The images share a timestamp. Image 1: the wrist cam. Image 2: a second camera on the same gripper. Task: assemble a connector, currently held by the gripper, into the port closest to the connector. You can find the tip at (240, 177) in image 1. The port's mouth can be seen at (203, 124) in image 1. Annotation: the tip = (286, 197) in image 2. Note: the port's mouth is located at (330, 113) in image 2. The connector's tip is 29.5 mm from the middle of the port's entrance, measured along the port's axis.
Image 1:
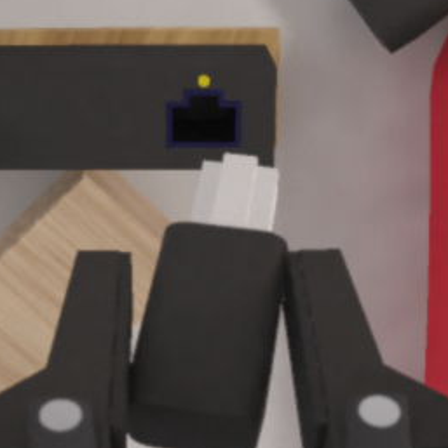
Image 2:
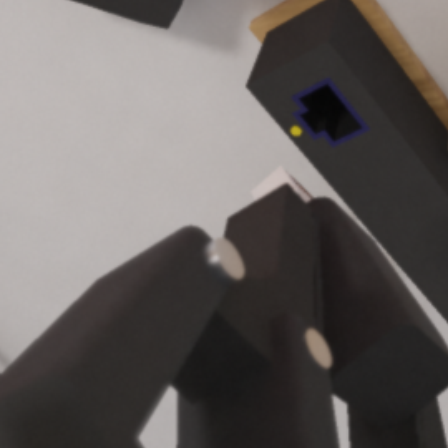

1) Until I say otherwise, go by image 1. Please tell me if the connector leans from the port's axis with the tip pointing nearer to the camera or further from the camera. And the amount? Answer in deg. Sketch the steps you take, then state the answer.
Tip at (240, 177)
30 mm back along its center line: (209, 340)
If it were straight, that would be at (258, 260)
The difference has a component of 85.5 px further from the camera
At about 6.6 px/mm, that's 85.5 / 6.6 = 13.0 mm
Its tail end leans asin(13.0 / 30) = 26° that way, so its tip points nearer to the camera
So: 26 deg nearer
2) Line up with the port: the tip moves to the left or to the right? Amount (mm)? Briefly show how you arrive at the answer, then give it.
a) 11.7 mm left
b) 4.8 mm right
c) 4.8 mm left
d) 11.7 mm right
Tip at (240, 177), port at (203, 124)
Gap along the axis ≈ 29.5 mm
Pushed straight in, it lands at (229, 122)
Its miss has a component of 25.8 px to the right
Scale that way ≈ 5.33 px/mm
Offset = 25.8 / 5.33 = 4.8 mm
So: c
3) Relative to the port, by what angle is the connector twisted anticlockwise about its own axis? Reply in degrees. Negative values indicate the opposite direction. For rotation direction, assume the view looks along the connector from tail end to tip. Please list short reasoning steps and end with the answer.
Across its tip, its midline runs from (204, 173) to (277, 181)
Matched to the port, that would run from (204, 173) to (277, 181)
So it's rolled about 0°
So: 0
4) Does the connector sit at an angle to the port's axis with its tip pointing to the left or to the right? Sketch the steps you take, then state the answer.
Tip at (240, 177)
30 mm back along its center line: (209, 340)
If it were straight, that would be at (258, 260)
The difference has a component of 61.2 px to the left
At about 7.61 px/mm, that's 61.2 / 7.61 = 8.0 mm
Its tail end leans asin(8.0 / 30) = 15° that way, so its tip points to the right
So: Right
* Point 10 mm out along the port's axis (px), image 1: (205, 141)
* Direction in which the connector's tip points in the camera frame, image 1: [0.19, -0.70, 0.69]
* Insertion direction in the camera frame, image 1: [0.00, -0.28, 0.96]
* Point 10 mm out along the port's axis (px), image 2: (322, 144)
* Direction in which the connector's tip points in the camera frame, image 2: [-0.33, -0.46, 0.82]
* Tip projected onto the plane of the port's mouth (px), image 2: (314, 96)
